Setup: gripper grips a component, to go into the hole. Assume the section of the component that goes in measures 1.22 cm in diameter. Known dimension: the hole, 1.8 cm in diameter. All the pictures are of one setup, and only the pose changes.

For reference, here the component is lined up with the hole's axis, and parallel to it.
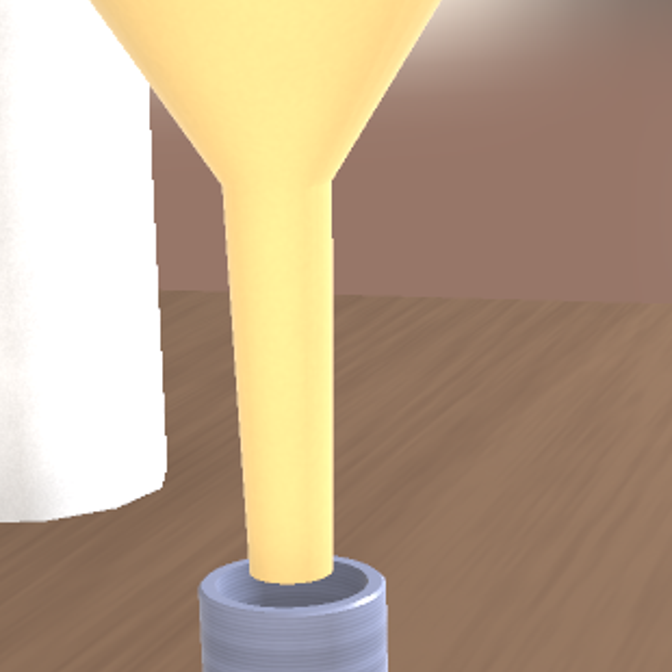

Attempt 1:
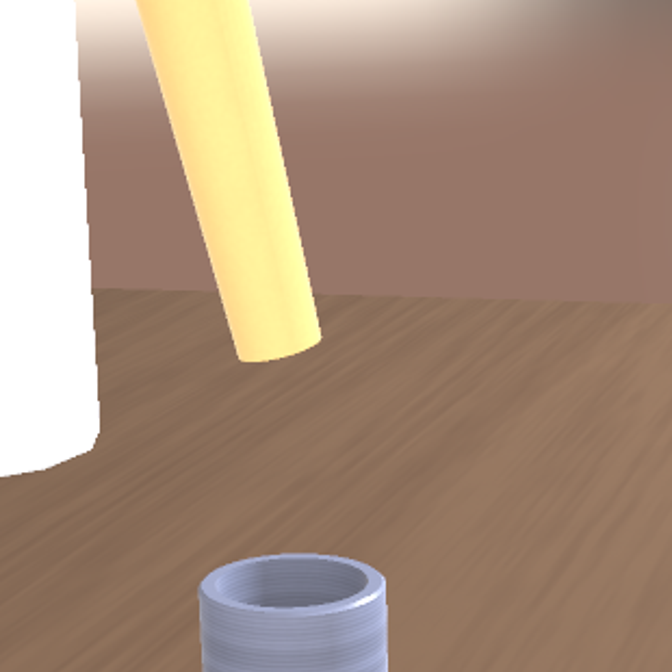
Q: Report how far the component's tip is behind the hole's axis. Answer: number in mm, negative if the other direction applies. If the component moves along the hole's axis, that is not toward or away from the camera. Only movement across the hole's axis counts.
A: +1.8
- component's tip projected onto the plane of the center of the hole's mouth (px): (288, 576)
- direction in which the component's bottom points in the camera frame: [0.26, 0.92, 0.29]

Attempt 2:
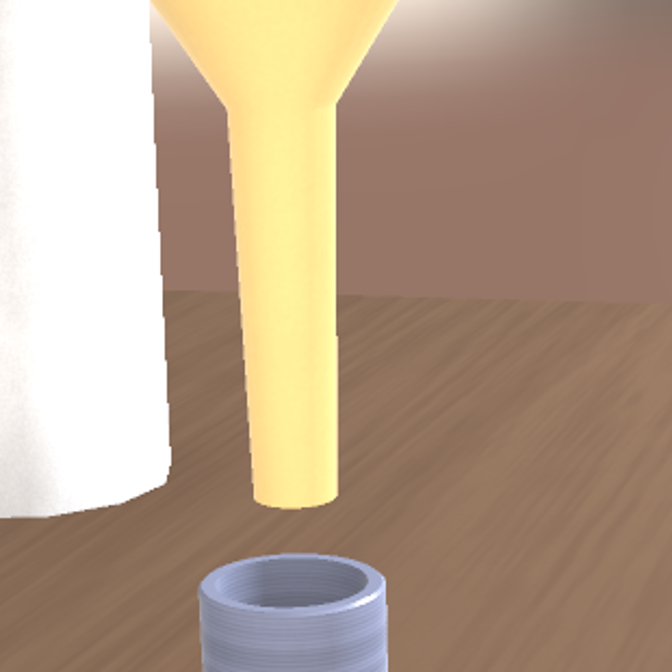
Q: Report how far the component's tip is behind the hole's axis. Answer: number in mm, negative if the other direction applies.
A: +3.8
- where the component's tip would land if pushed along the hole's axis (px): (297, 571)
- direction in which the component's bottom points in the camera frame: [0.05, 0.96, 0.28]

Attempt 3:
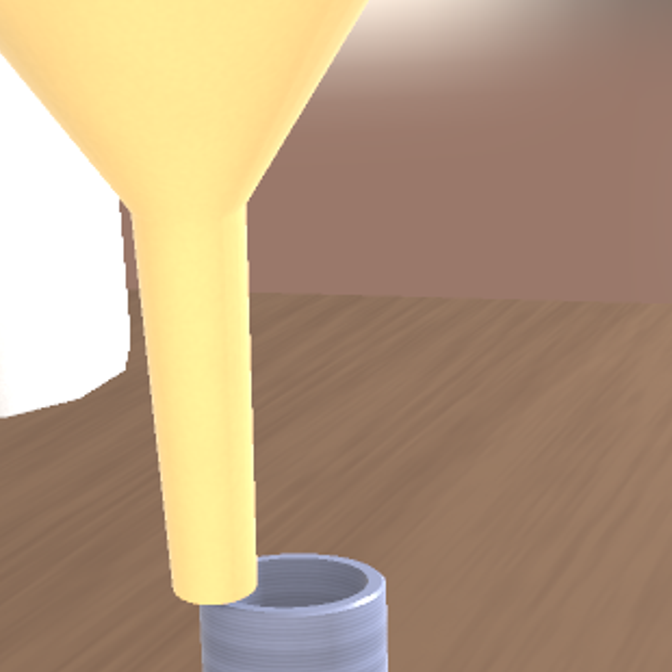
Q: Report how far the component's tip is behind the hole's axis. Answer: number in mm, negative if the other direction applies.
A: -4.3
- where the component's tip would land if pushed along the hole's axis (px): (215, 596)
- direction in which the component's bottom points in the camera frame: [0.07, 0.90, 0.43]

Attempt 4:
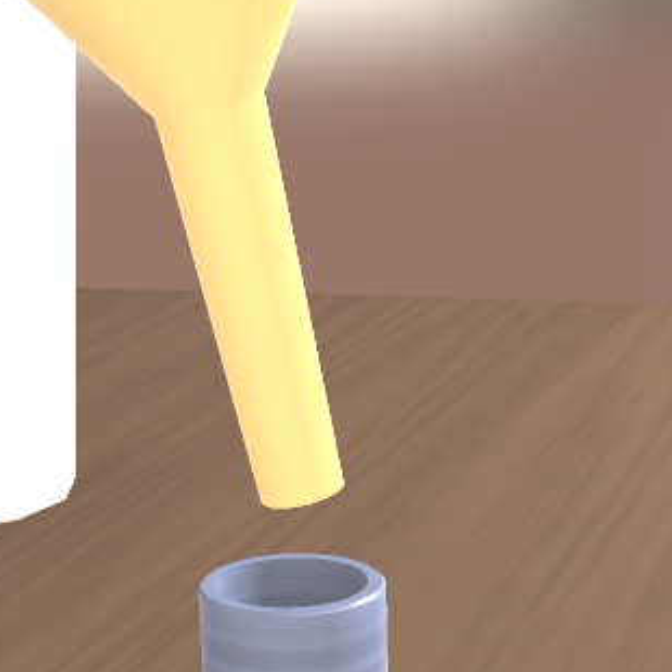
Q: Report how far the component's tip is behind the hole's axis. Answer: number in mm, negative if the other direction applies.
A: -1.4
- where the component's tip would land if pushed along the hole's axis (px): (305, 585)
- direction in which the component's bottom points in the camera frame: [0.24, 0.92, 0.30]

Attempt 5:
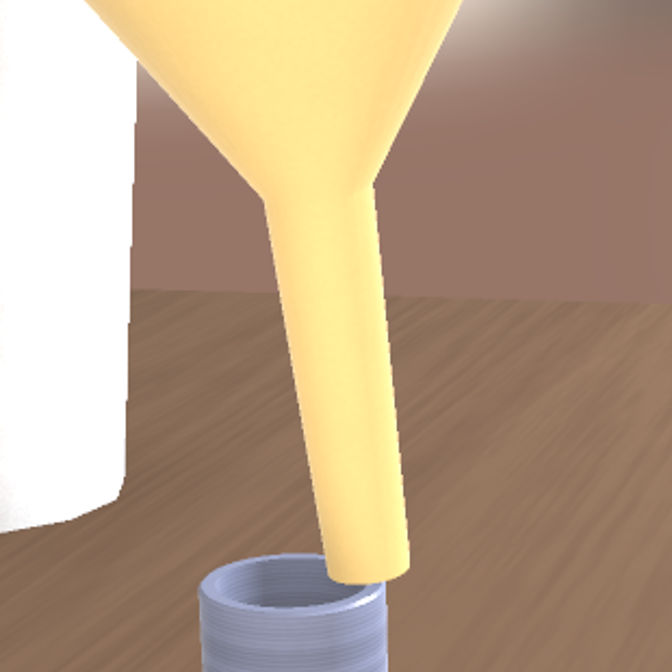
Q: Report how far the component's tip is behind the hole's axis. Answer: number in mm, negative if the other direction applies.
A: +2.1
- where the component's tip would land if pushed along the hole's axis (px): (369, 574)
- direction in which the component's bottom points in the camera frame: [0.16, 0.93, 0.32]

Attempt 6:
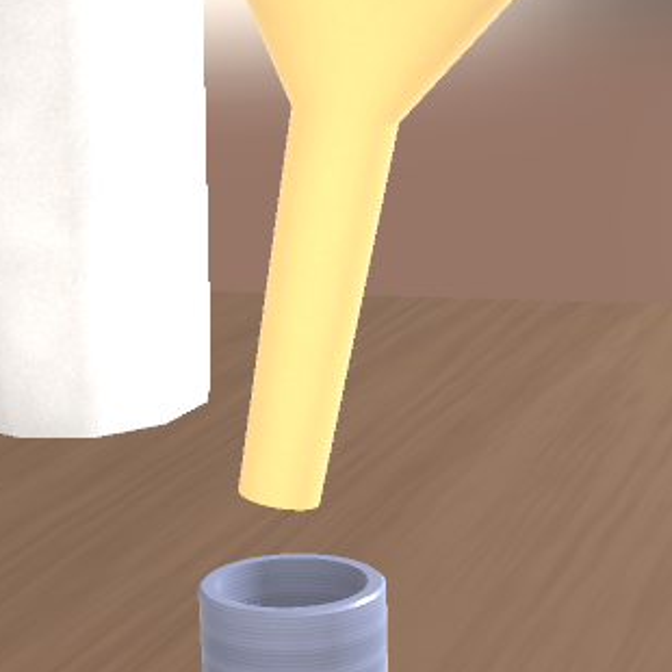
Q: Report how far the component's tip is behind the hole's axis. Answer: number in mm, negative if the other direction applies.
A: +5.6
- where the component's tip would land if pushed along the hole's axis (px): (281, 567)
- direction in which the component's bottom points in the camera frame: [-0.15, 0.95, 0.28]

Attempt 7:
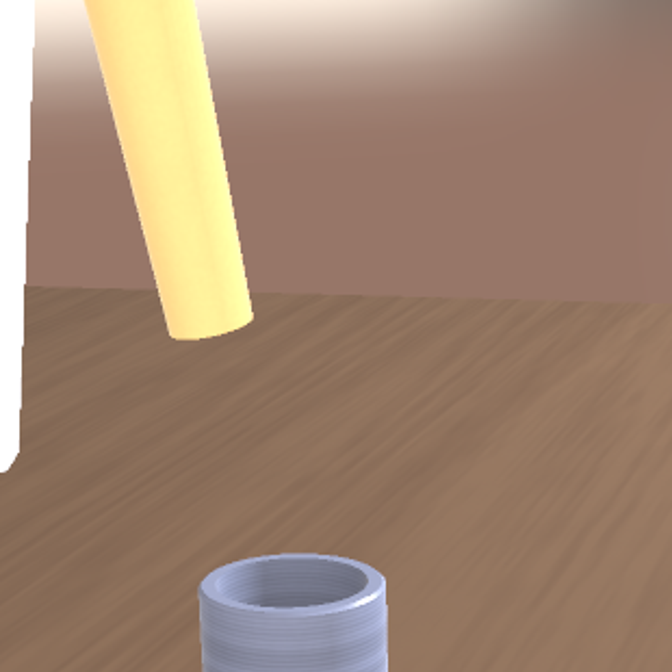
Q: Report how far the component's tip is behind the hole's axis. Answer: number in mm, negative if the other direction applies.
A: +2.7
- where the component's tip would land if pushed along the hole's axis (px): (223, 577)
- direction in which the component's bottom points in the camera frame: [0.22, 0.92, 0.32]
